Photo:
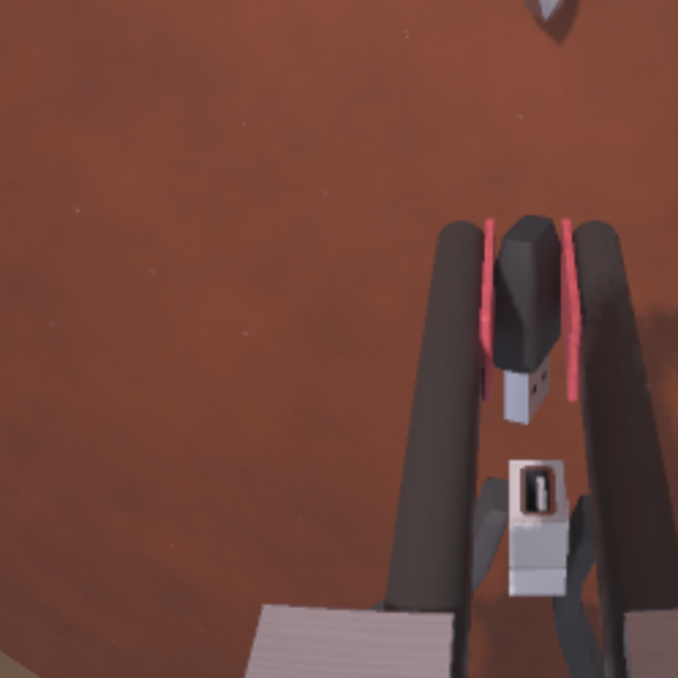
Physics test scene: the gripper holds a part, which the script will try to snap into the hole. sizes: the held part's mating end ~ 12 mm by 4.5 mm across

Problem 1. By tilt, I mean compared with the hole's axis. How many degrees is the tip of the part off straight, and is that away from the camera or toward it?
4°, toward the camera
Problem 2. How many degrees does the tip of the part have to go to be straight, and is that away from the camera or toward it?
4°, away from the camera
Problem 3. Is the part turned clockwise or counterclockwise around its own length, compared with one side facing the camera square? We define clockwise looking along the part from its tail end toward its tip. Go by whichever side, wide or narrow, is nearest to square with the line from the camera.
Clockwise
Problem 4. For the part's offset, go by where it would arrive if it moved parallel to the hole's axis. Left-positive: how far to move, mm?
-2 mm
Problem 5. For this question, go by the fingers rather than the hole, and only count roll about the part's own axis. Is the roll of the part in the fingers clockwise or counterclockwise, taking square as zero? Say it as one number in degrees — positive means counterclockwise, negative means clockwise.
-22
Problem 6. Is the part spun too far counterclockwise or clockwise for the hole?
Clockwise
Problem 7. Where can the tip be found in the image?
(527, 405)
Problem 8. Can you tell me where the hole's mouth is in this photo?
(537, 490)
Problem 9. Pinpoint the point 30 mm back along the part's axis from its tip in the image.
(528, 262)
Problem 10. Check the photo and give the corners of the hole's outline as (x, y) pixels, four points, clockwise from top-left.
(525, 470), (548, 469), (550, 511), (526, 511)
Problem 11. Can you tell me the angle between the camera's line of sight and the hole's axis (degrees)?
46°
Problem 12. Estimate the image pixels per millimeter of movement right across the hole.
4.9
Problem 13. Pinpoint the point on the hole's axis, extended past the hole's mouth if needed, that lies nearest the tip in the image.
(539, 398)
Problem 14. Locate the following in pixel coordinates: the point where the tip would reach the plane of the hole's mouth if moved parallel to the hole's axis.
(526, 497)
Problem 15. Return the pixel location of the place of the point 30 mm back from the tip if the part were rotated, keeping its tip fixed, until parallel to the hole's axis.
(529, 268)
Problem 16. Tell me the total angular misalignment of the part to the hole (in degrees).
4°
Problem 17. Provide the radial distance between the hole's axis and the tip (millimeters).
3 mm
